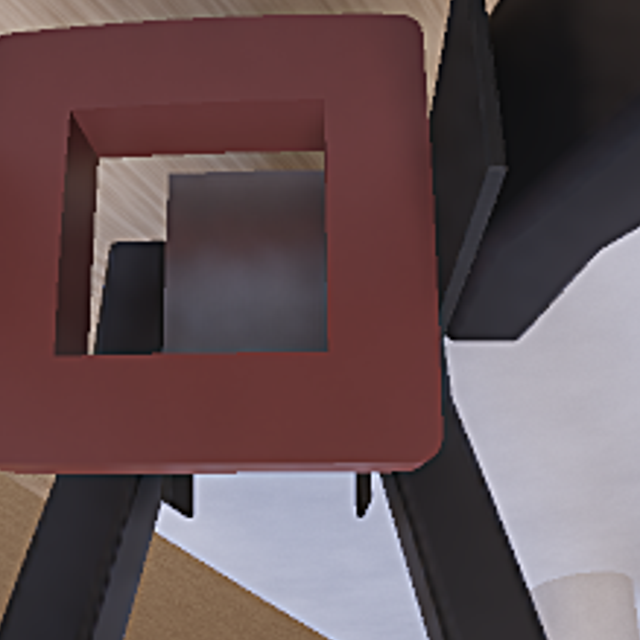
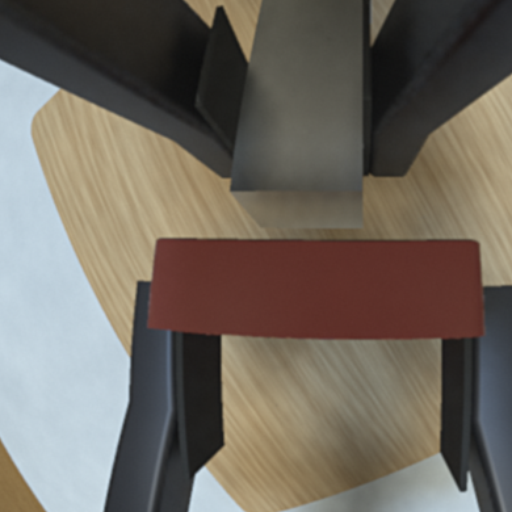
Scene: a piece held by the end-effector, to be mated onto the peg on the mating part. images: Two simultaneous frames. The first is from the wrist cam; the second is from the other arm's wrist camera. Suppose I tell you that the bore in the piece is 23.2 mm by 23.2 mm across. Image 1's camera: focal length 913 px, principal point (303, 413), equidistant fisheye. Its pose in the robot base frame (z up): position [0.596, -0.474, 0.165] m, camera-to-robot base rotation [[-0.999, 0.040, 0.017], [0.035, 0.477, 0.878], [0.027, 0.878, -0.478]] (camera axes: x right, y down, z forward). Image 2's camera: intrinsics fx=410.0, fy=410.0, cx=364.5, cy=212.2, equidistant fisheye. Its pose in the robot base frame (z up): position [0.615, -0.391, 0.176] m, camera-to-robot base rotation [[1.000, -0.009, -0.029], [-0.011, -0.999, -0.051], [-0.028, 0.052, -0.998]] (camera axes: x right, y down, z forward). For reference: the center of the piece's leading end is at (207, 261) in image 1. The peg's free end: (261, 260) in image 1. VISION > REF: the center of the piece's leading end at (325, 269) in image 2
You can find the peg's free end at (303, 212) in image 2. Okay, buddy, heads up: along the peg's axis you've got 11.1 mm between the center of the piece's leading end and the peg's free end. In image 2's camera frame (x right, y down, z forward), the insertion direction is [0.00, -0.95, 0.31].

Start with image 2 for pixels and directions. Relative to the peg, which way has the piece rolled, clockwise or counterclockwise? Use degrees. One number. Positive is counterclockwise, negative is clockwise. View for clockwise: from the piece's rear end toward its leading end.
0
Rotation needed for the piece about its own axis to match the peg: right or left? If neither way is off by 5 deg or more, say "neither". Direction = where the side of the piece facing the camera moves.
neither
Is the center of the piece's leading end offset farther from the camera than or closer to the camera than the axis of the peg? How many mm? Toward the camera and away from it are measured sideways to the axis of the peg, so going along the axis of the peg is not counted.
closer, 4 mm
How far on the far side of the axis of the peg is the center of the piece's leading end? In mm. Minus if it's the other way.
-4
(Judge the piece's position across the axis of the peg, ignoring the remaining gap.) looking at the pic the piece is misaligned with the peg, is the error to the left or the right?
to the right
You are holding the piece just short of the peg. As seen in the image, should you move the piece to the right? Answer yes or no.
No
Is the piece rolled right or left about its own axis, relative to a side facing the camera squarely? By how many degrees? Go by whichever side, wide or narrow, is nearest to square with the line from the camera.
left, 6 deg
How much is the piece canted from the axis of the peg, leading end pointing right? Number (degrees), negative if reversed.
0
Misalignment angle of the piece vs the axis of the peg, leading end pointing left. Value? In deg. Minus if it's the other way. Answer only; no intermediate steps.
0
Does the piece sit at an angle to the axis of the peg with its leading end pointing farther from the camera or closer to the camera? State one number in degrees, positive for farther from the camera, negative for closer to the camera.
0
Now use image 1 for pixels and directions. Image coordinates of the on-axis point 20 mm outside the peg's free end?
(246, 194)
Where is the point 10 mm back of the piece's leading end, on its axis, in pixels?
(193, 228)
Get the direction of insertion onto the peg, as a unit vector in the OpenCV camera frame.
[0.02, 0.13, 0.99]
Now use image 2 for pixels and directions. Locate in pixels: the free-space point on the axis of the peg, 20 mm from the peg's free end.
(299, 323)
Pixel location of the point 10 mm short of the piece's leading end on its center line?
(324, 330)
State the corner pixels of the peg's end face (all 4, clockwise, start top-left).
(229, 191), (362, 190), (363, 228), (260, 227)
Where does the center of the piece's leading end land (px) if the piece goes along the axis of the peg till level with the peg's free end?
(326, 205)
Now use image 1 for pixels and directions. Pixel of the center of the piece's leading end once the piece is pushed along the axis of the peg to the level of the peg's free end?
(220, 291)
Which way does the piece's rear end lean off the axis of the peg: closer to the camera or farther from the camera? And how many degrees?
0 deg
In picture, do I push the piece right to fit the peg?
Yes
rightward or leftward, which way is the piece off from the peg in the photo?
leftward
